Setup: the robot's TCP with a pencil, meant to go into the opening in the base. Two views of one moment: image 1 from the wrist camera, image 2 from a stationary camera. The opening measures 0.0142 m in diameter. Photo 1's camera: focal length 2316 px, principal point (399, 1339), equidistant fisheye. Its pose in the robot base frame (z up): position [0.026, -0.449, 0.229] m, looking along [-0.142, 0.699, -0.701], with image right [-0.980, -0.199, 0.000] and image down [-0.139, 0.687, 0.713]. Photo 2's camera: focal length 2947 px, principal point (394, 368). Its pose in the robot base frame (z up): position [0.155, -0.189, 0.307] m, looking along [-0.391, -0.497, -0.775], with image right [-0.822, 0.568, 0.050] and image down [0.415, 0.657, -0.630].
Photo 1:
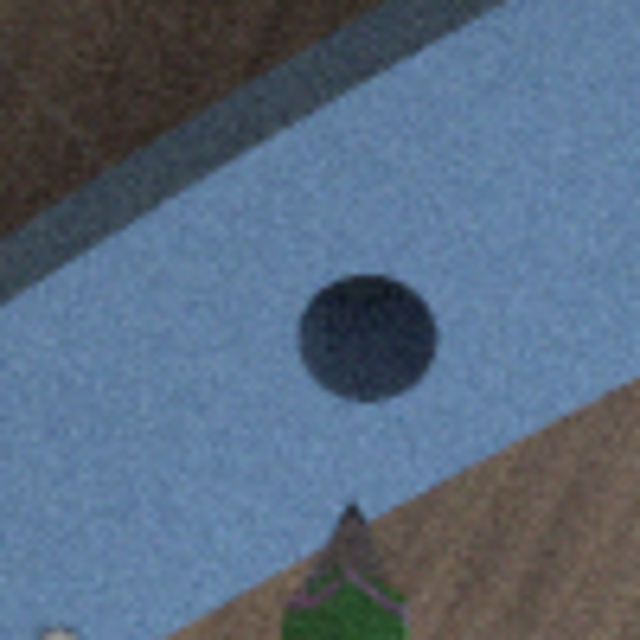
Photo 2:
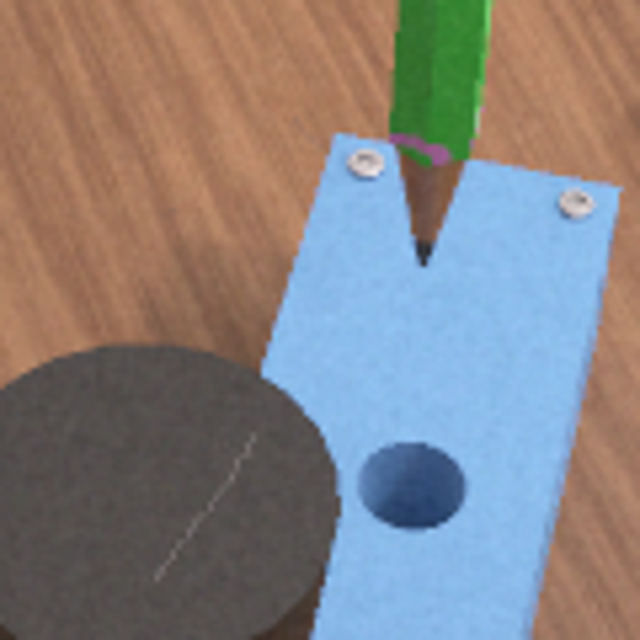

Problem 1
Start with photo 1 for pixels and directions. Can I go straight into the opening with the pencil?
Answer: Yes. It's lined up and straight, so slide it straight in.
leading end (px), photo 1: (352, 507)
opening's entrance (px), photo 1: (367, 338)
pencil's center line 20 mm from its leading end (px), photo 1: (348, 615)
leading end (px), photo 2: (422, 264)
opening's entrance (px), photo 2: (411, 485)
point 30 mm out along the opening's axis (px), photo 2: (425, 336)
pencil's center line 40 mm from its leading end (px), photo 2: (444, 17)
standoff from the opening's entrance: 43 mm
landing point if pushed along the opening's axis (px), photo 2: (403, 485)
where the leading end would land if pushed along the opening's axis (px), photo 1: (360, 331)
